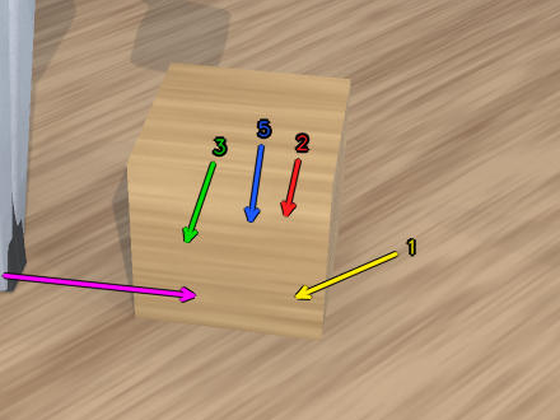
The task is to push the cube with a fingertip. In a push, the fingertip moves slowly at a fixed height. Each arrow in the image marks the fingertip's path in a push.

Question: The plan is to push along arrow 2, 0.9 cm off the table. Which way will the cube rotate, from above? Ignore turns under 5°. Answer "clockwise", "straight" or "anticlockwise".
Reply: clockwise
